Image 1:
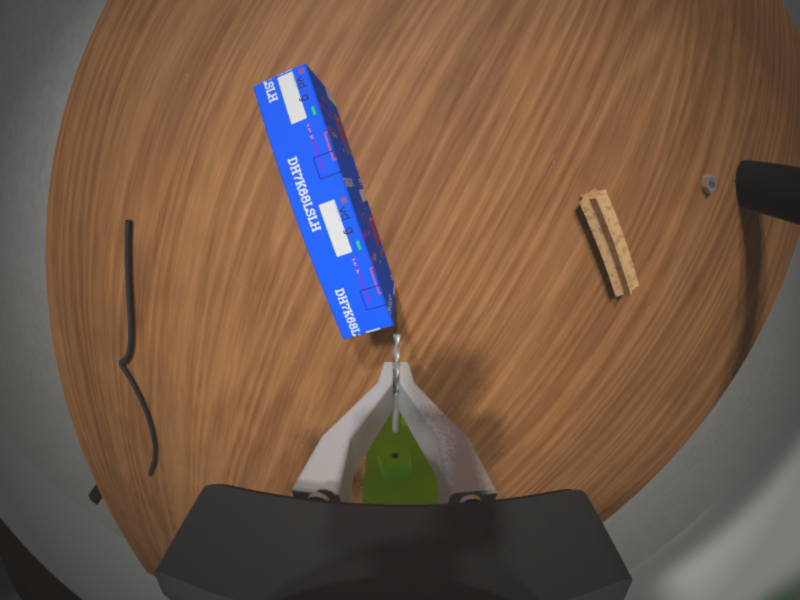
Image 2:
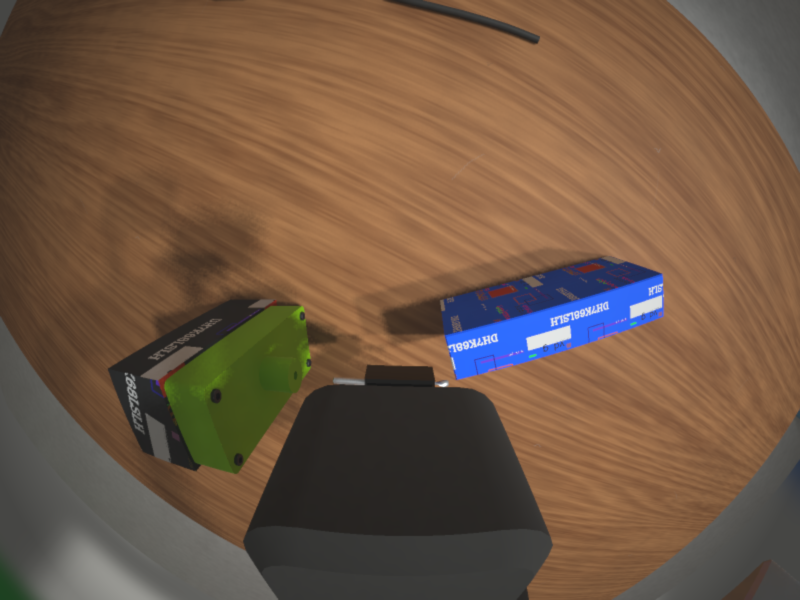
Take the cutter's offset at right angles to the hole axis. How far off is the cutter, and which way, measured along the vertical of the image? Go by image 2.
0.9 mm toward the bottom
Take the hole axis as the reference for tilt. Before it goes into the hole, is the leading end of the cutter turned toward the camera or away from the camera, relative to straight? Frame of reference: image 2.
toward
